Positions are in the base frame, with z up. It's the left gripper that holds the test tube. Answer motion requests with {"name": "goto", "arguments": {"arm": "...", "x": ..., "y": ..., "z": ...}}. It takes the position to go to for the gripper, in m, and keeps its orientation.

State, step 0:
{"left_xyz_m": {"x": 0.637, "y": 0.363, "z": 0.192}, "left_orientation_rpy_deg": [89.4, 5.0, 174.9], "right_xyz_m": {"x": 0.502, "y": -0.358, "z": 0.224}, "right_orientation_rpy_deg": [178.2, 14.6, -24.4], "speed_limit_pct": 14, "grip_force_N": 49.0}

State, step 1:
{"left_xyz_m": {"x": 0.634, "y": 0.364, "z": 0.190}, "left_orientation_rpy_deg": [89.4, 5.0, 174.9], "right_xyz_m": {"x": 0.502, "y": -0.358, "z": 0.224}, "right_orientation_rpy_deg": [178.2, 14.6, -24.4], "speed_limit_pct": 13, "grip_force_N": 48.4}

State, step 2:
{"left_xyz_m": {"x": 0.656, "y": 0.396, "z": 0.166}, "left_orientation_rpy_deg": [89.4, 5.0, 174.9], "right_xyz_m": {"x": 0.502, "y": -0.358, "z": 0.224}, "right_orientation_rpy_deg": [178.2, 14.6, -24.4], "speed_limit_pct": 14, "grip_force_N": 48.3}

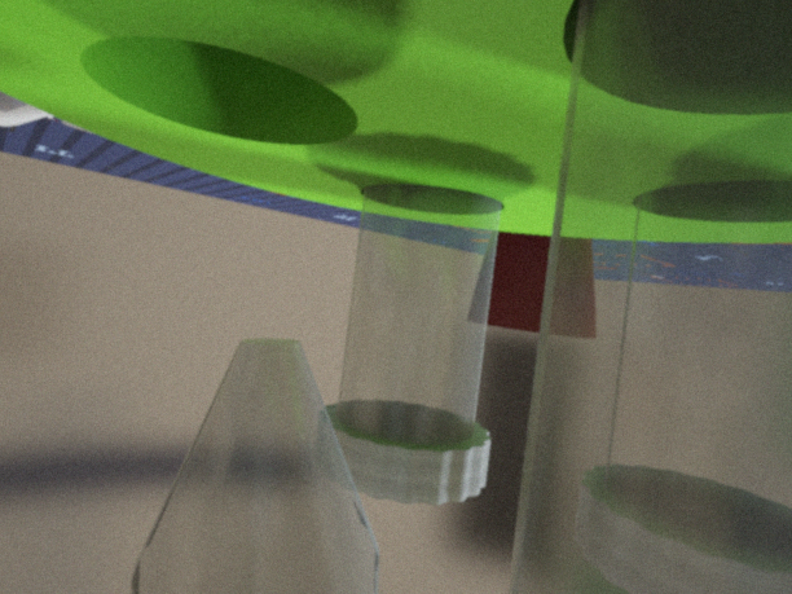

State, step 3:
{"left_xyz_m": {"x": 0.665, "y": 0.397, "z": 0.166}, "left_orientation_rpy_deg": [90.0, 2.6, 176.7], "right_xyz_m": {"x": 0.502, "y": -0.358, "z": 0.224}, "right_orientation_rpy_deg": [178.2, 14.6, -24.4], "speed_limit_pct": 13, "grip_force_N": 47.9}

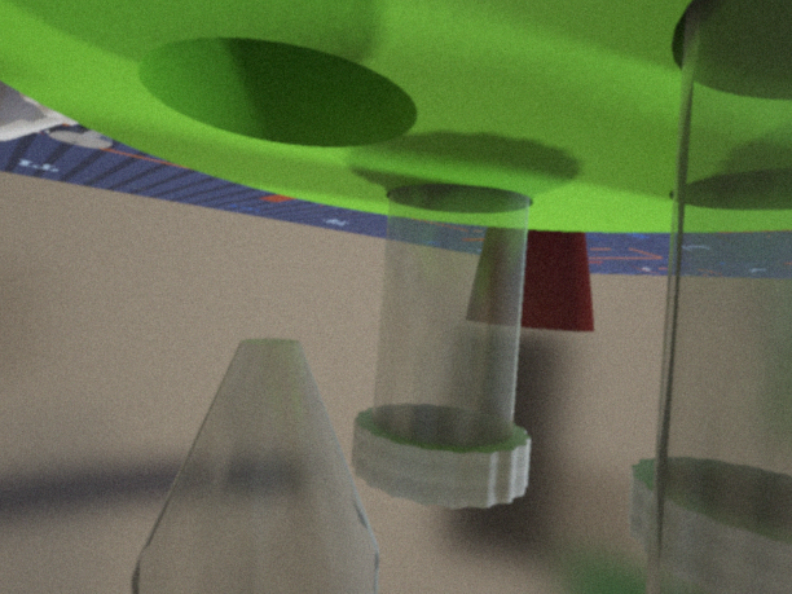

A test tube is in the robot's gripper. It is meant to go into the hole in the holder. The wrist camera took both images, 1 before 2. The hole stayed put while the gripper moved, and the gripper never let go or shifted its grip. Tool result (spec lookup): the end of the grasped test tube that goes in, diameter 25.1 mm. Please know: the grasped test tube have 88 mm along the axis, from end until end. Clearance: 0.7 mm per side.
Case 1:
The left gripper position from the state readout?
{"x": 0.665, "y": 0.397, "z": 0.166}
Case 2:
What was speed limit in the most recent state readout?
13%
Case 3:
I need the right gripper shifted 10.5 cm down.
{"name": "goto", "arguments": {"arm": "right", "x": 0.502, "y": -0.358, "z": 0.119}}
